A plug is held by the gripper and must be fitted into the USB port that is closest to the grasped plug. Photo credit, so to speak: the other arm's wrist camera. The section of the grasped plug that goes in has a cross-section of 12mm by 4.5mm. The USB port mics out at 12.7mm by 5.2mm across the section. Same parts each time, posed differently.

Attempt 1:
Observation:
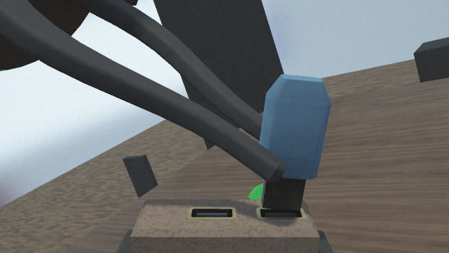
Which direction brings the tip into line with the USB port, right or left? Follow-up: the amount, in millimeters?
0 mm
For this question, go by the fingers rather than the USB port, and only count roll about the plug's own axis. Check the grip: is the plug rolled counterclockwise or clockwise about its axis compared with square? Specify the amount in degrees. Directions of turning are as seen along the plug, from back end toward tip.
counterclockwise, 26 deg
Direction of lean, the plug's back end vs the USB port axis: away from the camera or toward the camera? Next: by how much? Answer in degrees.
toward, 2 deg
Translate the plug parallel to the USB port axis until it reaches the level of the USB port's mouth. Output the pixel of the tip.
(280, 210)
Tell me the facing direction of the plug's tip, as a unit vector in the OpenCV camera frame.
[-0.10, 0.94, 0.33]
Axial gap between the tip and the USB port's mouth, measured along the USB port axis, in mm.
1 mm

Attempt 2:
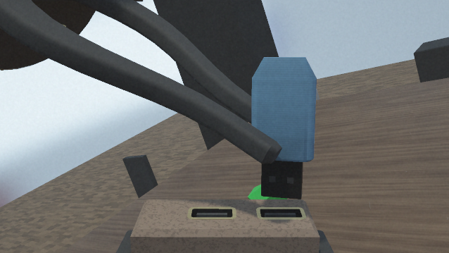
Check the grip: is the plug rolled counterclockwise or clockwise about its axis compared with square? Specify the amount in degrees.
counterclockwise, 15 deg
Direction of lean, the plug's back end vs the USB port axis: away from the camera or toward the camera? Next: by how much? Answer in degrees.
away, 6 deg
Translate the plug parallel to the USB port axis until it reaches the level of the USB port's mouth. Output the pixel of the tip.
(280, 215)
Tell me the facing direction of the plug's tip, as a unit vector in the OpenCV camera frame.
[0.00, 0.98, 0.18]
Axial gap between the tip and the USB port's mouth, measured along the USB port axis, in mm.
7 mm

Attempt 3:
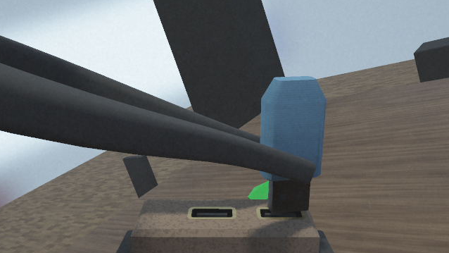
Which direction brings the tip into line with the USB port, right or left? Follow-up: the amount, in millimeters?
left, 2 mm
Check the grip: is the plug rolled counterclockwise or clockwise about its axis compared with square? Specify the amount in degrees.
clockwise, 16 deg
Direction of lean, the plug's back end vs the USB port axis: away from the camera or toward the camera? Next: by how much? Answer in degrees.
0 deg
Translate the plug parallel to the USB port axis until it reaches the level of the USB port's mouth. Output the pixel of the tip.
(287, 211)
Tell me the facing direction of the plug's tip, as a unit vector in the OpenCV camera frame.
[0.00, 0.96, 0.28]
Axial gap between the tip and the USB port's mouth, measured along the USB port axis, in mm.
1 mm

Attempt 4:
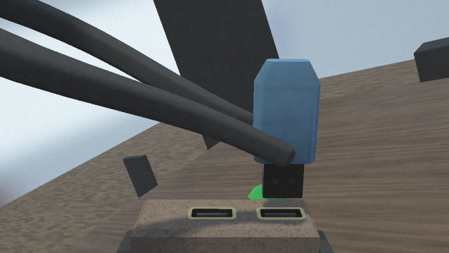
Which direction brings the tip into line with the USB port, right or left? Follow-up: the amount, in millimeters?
0 mm
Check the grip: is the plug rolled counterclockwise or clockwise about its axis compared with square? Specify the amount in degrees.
0 deg
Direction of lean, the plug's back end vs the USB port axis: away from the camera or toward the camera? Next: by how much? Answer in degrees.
0 deg
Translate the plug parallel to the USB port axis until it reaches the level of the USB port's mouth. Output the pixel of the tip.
(280, 213)
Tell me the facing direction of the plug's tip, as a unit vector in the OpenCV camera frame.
[0.00, 0.96, 0.28]
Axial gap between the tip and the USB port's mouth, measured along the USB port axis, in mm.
6 mm

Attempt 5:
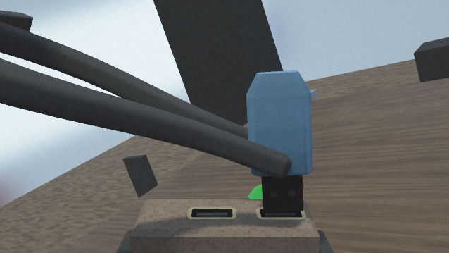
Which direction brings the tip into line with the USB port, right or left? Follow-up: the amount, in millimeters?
left, 1 mm
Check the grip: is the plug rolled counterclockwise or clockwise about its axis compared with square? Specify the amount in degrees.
clockwise, 4 deg
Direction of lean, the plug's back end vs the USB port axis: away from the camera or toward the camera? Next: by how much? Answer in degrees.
away, 4 deg
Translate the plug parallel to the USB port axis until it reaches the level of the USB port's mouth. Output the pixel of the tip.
(282, 216)
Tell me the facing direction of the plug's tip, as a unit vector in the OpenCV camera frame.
[0.07, 0.98, 0.20]
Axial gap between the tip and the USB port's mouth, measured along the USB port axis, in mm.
3 mm

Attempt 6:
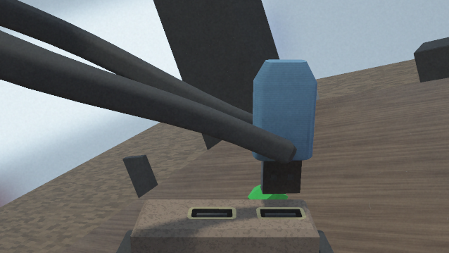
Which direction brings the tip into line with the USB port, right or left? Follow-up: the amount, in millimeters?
right, 1 mm
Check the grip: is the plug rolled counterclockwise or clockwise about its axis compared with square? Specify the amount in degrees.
clockwise, 3 deg
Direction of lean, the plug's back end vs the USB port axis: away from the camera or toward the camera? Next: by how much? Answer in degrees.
0 deg
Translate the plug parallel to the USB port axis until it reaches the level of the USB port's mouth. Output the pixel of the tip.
(279, 205)
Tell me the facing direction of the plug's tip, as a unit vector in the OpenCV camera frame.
[0.00, 0.96, 0.28]
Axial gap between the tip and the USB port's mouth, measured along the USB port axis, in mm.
5 mm

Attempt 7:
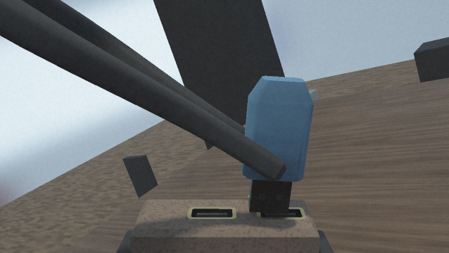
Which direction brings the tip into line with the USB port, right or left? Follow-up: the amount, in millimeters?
right, 4 mm
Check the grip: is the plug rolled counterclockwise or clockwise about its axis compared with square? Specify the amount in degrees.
0 deg
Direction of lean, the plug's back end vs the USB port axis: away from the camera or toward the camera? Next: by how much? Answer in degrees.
toward, 1 deg
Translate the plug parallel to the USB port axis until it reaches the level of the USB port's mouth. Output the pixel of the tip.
(267, 213)
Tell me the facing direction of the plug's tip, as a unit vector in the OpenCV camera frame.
[-0.07, 0.95, 0.31]
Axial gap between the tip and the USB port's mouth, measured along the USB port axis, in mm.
1 mm

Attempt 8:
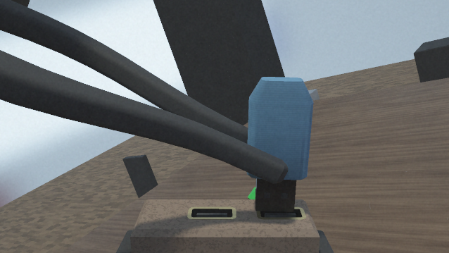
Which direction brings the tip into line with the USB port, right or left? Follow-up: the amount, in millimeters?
right, 2 mm
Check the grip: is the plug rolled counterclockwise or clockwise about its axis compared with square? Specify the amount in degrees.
clockwise, 2 deg
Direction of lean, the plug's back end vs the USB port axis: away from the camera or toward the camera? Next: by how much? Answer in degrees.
toward, 1 deg
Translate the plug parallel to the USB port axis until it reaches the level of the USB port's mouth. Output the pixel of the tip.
(274, 210)
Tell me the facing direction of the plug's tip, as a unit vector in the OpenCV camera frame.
[-0.02, 0.95, 0.30]
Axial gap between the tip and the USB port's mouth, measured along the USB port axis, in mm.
1 mm
